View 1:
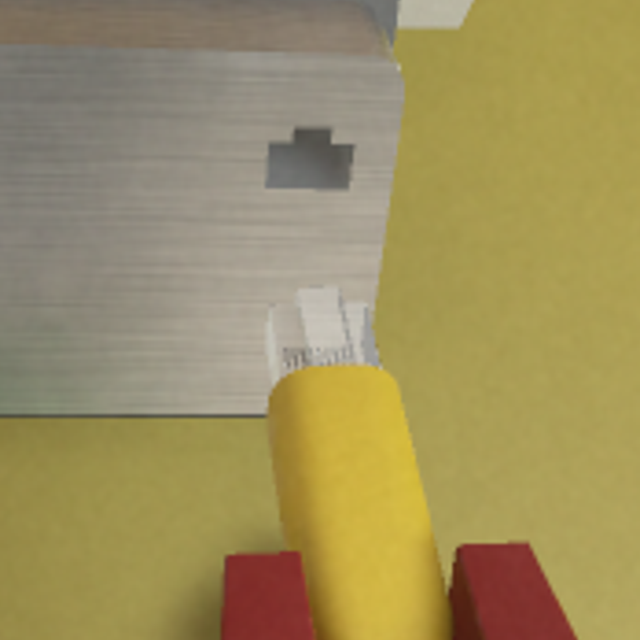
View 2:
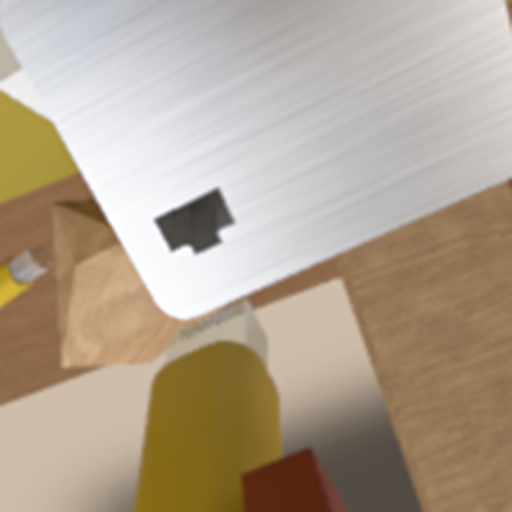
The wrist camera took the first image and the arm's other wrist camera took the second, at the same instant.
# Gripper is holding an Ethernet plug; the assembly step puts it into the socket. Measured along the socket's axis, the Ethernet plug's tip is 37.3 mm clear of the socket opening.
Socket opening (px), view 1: (309, 166)
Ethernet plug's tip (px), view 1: (315, 323)
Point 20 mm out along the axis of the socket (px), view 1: (327, 242)
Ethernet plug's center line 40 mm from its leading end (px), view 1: (364, 576)
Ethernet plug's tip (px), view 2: (218, 335)
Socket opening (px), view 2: (194, 220)
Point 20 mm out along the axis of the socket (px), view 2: (195, 284)
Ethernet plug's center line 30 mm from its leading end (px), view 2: (211, 464)
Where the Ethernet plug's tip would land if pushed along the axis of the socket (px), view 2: (212, 207)
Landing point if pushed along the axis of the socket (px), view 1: (283, 170)
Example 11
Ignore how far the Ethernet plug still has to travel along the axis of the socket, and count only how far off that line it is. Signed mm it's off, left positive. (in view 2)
-3.0 mm
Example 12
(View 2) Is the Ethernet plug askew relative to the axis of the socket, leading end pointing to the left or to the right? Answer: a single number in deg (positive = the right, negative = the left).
3
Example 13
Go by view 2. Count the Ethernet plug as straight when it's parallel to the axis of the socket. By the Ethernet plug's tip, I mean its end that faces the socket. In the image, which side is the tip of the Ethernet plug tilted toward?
Right
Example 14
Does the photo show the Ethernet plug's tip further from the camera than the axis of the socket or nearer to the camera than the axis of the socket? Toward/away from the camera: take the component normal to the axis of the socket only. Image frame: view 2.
Nearer
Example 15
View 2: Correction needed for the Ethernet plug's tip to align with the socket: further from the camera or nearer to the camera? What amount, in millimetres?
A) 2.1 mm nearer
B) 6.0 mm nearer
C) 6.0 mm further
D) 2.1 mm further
D
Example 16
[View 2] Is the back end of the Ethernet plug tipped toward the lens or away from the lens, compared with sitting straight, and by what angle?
Toward the lens, 4°
